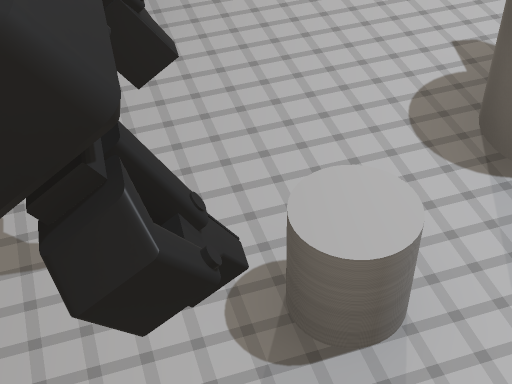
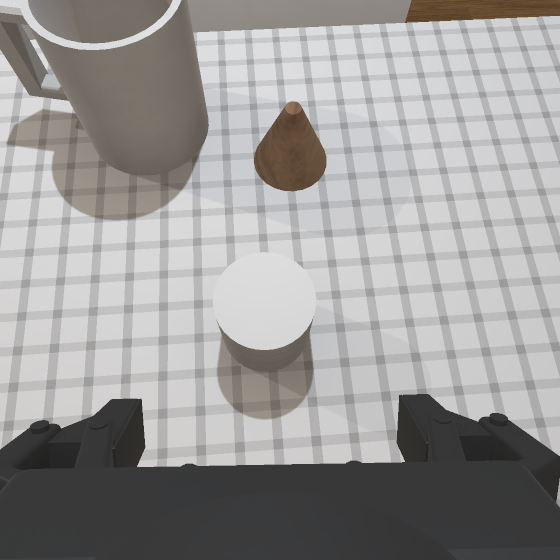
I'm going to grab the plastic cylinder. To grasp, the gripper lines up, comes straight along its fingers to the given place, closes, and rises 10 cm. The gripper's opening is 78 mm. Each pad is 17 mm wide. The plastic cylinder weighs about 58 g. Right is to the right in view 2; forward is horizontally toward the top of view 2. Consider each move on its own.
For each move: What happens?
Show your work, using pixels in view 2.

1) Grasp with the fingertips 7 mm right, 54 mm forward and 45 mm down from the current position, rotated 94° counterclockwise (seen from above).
Open fingertips: (280, 223) and (295, 394)
Their height above the table: 36 mm
Way in: clear.
The fingers overlap it by 14 mm from their tips.
Width at the pads: 41 mm
Once gripped, the pads press on it about 10° from head-on.
Weight: about 58 g
Center of mass: (265, 315)
The pads can hold that.
Answer: It's held firmly, and lifts cleanly.

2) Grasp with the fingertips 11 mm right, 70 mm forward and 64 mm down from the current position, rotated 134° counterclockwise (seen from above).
Open fingertips: (239, 232) and (356, 339)
Their height above the table: 17 mm
Way in: clear.
The fingers overlap it by 10 mm from their tips.
They meet a corner or a slope.
That's too steep for friction to hold.
Answer: It slips out as the fingers close.

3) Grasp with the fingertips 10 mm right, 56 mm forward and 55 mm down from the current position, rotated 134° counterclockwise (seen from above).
Open fingertips: (234, 250) and (358, 365)
Their height above the table: 27 mm
Way in: clear.
The fingers overlap it by 20 mm from their tips.
Width at the pads: 40 mm
Once gripped, the pads press on it about 20° from head-on.
Weight: about 58 g
Center of mass: (265, 315)
The pads can hold that.
Answer: It's held firmly, and lifts cleanly.
